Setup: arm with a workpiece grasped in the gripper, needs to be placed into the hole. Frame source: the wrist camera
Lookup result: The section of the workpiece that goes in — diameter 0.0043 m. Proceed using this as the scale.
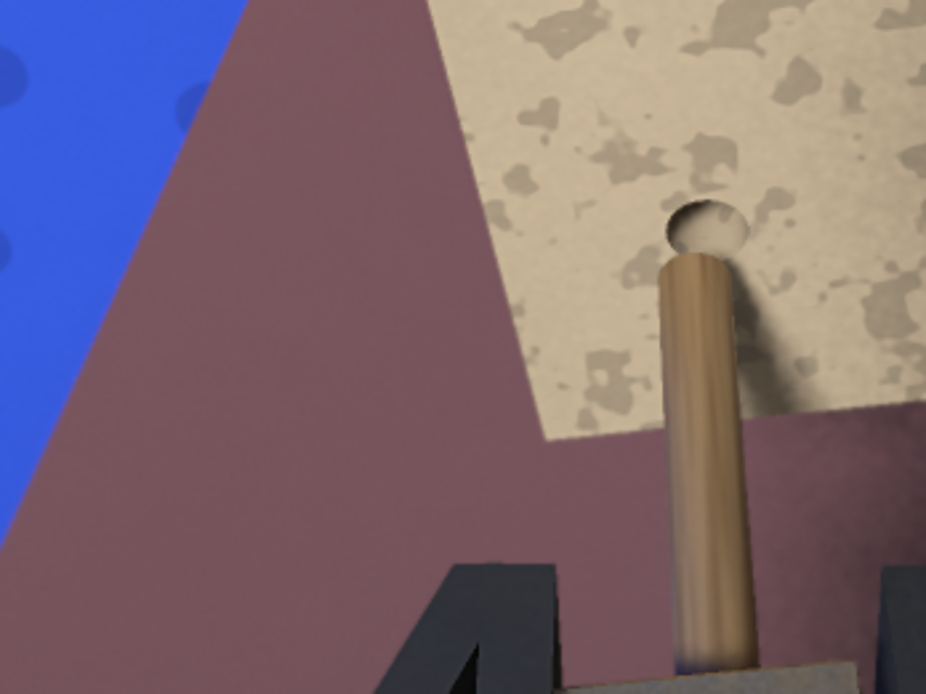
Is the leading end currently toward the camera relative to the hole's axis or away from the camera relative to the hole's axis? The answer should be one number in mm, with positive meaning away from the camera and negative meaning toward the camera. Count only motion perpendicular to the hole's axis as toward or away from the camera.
2
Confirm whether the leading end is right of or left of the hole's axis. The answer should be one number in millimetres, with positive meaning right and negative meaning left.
-1
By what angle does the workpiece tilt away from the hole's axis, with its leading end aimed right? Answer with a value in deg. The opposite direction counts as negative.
-1
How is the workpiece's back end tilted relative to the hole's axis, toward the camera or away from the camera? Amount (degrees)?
3° away
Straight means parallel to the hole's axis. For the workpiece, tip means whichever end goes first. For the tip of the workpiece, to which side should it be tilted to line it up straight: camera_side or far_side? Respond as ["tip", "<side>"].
["tip", "far_side"]
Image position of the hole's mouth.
[707, 231]
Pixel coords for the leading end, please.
[693, 274]
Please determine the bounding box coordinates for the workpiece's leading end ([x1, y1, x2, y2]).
[657, 248, 730, 300]
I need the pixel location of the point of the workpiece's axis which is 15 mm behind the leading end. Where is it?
[705, 474]
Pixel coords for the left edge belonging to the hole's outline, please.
[665, 232]
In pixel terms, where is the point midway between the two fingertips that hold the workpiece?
[717, 639]
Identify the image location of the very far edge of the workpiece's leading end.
[695, 300]
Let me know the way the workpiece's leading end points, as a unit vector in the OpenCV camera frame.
[0.04, -0.59, 0.81]
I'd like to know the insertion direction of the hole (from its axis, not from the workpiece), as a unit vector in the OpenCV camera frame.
[0.06, -0.55, 0.83]
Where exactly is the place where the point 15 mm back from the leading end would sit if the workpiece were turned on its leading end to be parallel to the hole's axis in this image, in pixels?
[701, 465]
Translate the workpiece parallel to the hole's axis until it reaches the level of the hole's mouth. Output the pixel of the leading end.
[693, 251]
